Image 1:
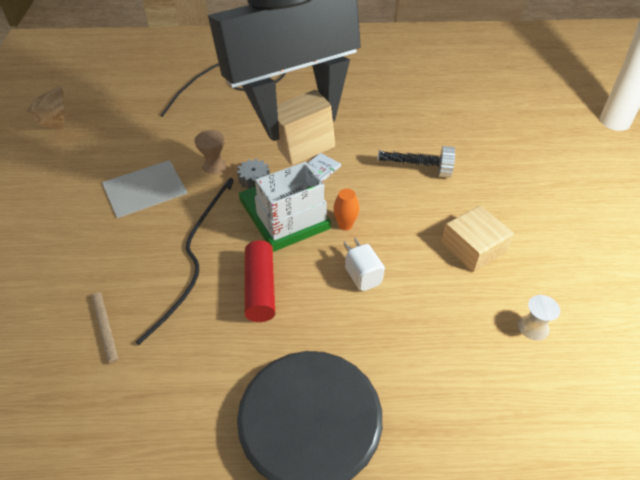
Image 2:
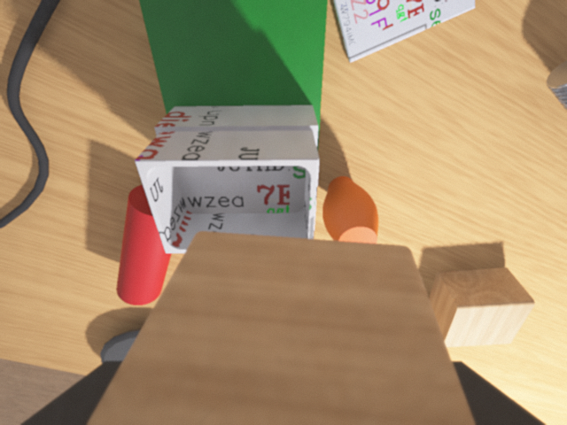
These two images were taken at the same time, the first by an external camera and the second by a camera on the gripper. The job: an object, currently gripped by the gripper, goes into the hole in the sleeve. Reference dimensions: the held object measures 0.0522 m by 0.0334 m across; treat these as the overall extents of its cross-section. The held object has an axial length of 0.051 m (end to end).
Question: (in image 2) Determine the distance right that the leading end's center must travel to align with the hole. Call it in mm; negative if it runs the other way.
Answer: -22.1
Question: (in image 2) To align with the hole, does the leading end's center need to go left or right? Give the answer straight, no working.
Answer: left
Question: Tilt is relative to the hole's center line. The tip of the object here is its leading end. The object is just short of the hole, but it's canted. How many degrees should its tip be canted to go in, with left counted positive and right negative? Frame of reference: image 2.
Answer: +6°
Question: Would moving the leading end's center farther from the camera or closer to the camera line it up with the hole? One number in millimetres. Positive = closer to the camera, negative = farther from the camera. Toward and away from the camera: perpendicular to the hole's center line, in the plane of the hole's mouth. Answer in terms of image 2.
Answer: -5.1
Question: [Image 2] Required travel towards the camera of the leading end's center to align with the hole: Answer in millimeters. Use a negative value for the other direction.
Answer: -5.1
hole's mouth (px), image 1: [289, 181]
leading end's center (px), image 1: [306, 146]
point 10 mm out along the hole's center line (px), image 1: [289, 174]
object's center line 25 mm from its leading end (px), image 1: [303, 127]
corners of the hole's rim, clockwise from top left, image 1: [257, 179], [304, 163], [321, 183], [273, 202]
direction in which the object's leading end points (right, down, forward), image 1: [0.11, 0.63, 0.77]
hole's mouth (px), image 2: [233, 211]
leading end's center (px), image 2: [297, 286]
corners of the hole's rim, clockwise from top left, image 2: [142, 166], [312, 165], [307, 248], [169, 249]
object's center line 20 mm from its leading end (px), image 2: [291, 358]
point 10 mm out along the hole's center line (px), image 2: [229, 228]
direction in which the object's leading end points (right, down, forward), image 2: [0.11, -0.56, 0.82]
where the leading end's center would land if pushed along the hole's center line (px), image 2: [293, 206]
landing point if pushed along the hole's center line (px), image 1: [307, 173]
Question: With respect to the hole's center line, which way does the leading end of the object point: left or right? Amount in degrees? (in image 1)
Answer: 6° right
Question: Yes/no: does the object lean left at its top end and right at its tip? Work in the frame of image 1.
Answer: yes
